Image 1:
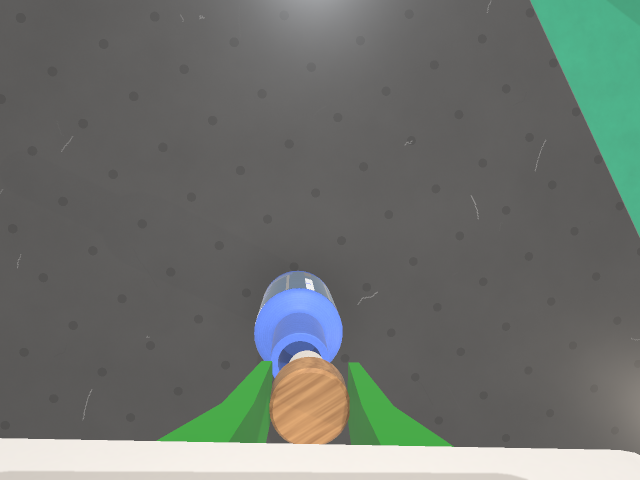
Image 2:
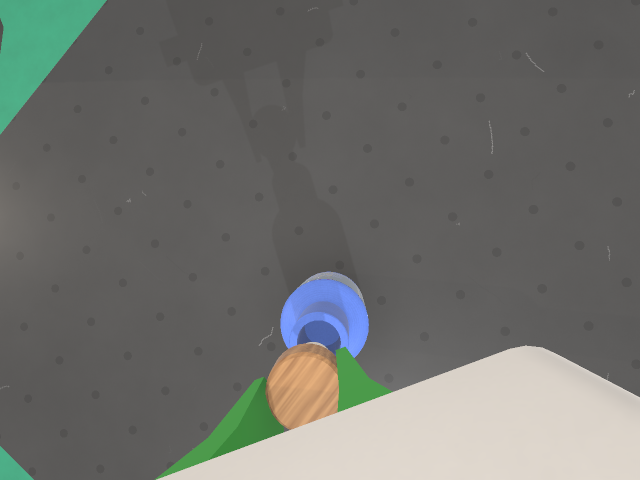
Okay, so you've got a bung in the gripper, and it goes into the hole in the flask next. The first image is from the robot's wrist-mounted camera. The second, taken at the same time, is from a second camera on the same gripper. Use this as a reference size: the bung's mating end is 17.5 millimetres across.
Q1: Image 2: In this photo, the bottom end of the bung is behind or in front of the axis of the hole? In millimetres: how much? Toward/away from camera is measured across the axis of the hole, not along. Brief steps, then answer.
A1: Image 2: tip at (313,361), hole at (318,342)
Image 1: tip at (306,369), hole at (299,362)
Let g be the gap along the axis, d the offset away from image 2's camera, and s the offset to the right in image 2
s ≈ 0.0 mm
In image 2 it looks 7.0 mm out along the axis: 0.26 g + 0.97 d = 7.0
In image 1 it looks 2.5 mm out along the axis: 0.39 g - 0.71 d - 0.59 s = 2.5
Solving: g = 13.1 mm, d = 3.7 mm
So: behind, 3.7 mm
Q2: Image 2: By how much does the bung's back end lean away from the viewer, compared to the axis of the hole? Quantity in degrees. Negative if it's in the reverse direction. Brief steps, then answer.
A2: If it were straight, the bung would be seen about 18° from end-on
It's seen about 19° from end-on
Its back end leans 19 - 18 = 1° away from the viewer, so its tip points toward the viewer
So: 1
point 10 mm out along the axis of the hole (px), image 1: (300,373)
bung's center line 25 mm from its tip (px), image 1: (309,401)
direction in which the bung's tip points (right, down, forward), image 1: [-0.06, -0.04, 1.00]
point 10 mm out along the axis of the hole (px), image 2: (316,349)
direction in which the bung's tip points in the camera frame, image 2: [0.08, 0.01, 1.00]
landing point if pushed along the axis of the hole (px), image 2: (316,351)
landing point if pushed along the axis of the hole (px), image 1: (305,355)
